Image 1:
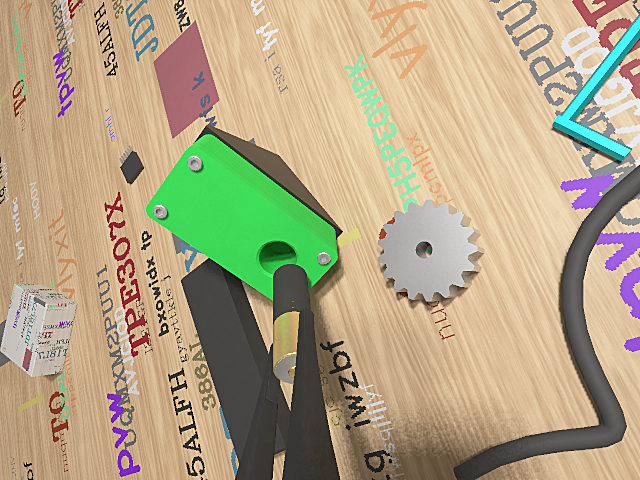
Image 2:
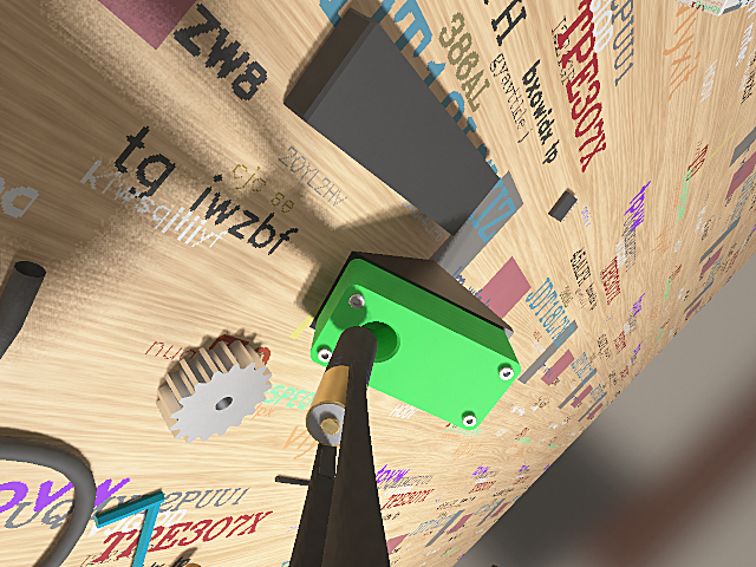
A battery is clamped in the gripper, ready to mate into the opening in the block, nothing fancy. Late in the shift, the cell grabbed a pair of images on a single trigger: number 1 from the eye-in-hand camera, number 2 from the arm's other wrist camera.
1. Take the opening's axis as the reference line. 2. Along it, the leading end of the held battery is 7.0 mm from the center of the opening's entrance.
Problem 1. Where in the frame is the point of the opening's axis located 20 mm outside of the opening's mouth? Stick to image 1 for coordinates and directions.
(273, 283)
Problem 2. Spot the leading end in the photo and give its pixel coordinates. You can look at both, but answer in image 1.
(290, 277)
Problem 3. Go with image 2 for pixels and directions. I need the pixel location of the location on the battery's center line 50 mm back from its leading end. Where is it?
(330, 424)
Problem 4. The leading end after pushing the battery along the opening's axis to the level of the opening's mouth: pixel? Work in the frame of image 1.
(291, 269)
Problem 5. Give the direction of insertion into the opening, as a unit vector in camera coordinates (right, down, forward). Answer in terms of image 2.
[0.00, -0.41, 0.91]
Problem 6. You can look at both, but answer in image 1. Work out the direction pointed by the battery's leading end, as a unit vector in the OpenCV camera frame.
[-0.10, -0.51, 0.85]
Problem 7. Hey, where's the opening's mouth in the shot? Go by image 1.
(277, 260)
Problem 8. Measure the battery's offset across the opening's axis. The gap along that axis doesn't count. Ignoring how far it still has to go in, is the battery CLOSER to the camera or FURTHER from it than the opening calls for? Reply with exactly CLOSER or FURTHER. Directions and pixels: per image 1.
FURTHER
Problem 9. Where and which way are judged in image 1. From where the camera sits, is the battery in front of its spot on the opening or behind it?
behind
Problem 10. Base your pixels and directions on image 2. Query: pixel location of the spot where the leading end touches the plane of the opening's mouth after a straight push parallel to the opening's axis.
(358, 333)
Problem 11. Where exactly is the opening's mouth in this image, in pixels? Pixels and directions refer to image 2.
(375, 341)
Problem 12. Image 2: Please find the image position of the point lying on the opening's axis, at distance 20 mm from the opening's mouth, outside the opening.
(375, 372)
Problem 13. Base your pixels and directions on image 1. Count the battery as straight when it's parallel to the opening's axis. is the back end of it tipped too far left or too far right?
right
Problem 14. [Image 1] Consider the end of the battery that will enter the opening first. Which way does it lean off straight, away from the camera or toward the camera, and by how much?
Toward the camera, 6°
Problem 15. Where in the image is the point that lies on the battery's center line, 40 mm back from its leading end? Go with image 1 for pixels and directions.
(294, 346)
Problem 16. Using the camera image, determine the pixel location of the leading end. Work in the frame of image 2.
(358, 343)
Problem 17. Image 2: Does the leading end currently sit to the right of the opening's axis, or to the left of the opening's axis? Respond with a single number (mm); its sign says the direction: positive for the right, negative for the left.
-6
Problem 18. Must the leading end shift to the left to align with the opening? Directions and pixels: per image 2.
No
